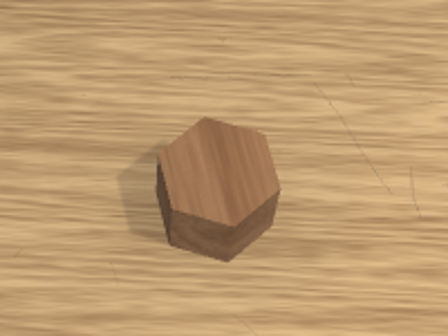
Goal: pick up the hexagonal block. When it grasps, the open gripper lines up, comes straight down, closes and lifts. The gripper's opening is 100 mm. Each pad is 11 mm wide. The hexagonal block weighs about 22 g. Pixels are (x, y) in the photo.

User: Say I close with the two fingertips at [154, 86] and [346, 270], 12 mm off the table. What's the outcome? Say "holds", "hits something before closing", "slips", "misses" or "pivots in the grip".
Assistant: holds
